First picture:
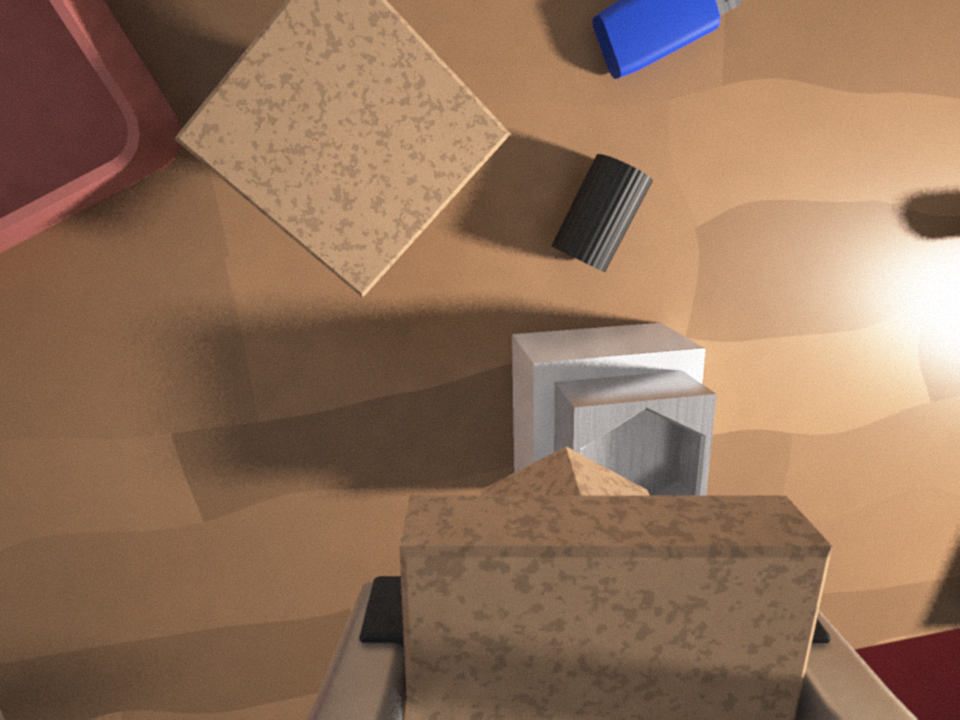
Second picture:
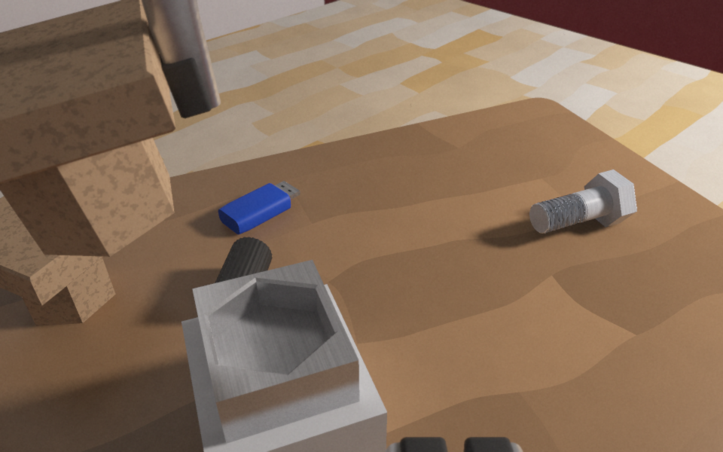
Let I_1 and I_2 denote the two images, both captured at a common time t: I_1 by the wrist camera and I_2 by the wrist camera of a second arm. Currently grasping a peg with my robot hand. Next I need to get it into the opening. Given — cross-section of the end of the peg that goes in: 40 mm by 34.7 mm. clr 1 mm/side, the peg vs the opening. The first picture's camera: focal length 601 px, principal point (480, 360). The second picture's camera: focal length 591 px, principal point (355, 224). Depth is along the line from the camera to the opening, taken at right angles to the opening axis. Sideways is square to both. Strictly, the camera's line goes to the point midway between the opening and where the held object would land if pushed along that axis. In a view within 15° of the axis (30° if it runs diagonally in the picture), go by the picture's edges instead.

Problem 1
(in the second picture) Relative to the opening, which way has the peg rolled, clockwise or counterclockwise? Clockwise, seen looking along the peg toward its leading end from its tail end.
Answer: Clockwise

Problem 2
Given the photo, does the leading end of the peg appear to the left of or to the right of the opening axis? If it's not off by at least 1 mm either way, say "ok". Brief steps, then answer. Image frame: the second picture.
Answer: Leading end at (110, 212), opening at (270, 322)
Gap along the axis ≈ 42.9 mm
Pushed straight in, it lands at (146, 319)
Its miss has a component of 120.0 px left
Scale that way ≈ 3.23 px/mm
Offset = 120.0 / 3.23 = 37.2 mm
Answer: Left

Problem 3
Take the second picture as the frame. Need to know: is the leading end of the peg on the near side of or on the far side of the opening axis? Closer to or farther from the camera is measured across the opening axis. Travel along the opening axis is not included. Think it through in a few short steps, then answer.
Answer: The second picture: leading end at (110, 212), opening at (270, 322)
The first picture: leading end at (561, 530), opening at (642, 475)
Let g be the gap along the axis, d the offset away from the second picture's camera, and s the offset to the right in the second picture
s ≈ -37.1 mm
In the second picture it looks 37.2 mm out along the axis: 0.69 g + 0.72 d + 0.1 s = 37.2
In the first picture it looks -1.1 mm out along the axis: 0.61 g - 0.64 d + 0.47 s = -1.1
Solving: g = 43.1 mm, d = 15.5 mm
Answer: Far side

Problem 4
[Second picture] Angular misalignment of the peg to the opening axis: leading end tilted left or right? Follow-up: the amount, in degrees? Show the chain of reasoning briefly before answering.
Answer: Leading end at (110, 212)
30 mm back along its center line: (58, 118)
If it were straight, that would be at (78, 115)
The difference has a component of 20.3 px left
At about 4.39 px/mm, that's 20.3 / 4.39 = 4.6 mm
Its tail end leans asin(4.6 / 30) = 9° that way, so its leading end points right
Answer: Right, 9°
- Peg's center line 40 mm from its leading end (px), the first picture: (596, 685)
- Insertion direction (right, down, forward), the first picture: [-0.15, -0.32, 0.94]
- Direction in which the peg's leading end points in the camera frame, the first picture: [0.00, -0.31, 0.95]
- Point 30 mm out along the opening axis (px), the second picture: (259, 250)
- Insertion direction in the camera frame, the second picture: [0.01, 0.79, 0.61]
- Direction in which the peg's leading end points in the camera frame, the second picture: [0.16, 0.75, 0.64]
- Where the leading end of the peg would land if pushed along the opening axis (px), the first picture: (518, 441)
